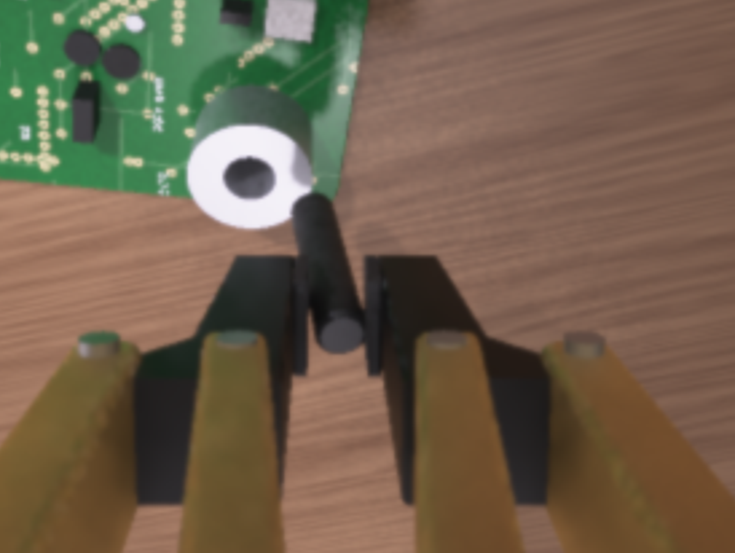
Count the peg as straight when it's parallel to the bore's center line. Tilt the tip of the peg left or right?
Right
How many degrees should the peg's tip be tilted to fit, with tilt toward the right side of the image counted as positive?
7°
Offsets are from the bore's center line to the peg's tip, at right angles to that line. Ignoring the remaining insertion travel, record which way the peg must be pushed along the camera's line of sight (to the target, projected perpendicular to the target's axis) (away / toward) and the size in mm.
Toward, 1 mm
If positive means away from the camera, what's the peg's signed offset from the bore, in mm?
+1 mm
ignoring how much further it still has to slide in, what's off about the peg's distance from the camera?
it's too far
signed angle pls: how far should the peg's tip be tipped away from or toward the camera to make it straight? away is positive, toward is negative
-8°
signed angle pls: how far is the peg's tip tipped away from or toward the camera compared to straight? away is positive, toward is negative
+8°
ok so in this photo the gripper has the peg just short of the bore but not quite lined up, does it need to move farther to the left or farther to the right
farther to the left
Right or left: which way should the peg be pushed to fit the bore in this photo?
It should be pushed to the left.
